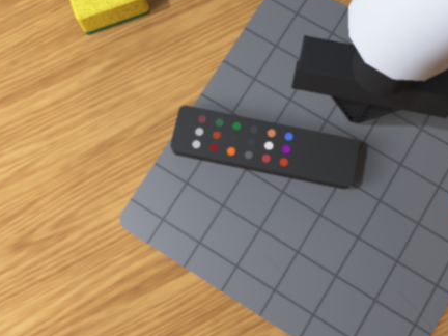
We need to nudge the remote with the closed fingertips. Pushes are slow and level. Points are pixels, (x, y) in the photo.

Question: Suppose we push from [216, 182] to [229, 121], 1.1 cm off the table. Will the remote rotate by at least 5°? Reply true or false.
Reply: true
